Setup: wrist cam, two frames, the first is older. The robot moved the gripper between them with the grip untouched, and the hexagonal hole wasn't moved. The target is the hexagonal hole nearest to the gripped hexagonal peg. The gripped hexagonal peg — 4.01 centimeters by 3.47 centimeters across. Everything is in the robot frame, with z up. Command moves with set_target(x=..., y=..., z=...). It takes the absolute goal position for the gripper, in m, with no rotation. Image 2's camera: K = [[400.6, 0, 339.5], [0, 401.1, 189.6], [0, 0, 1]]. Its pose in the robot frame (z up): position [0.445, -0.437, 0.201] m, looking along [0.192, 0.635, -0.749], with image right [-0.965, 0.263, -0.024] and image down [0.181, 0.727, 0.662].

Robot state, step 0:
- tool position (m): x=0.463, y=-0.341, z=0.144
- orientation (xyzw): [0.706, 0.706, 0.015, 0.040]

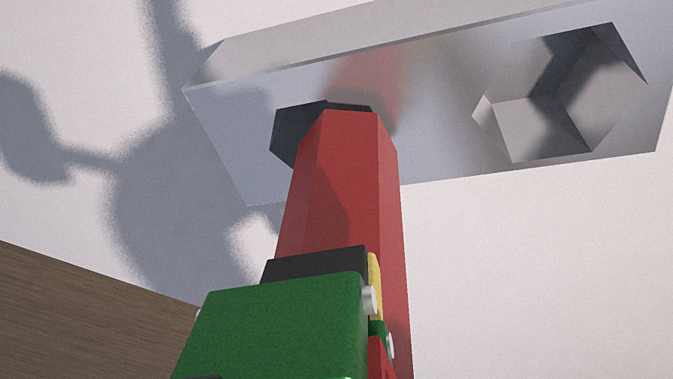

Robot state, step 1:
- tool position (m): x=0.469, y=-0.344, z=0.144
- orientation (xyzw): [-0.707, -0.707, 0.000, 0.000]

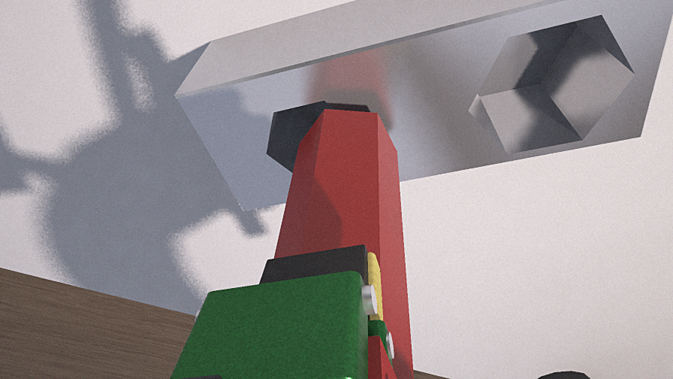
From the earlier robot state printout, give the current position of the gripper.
x=0.469, y=-0.344, z=0.144
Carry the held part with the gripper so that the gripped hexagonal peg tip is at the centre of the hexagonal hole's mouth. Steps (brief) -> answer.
Now at x=0.469, y=-0.344, z=0.144
Move by x=0.016, y=0.000, z=-0.007
x: 0.469 + 0.016 = 0.485
y: -0.344 + 0.000 = -0.344
z: 0.144 - 0.007 = 0.137
Answer: set_target(x=0.485, y=-0.344, z=0.137)
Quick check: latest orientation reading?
[-0.707, -0.707, 0.000, 0.000]
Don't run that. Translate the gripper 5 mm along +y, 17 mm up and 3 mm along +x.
set_target(x=0.472, y=-0.339, z=0.161)
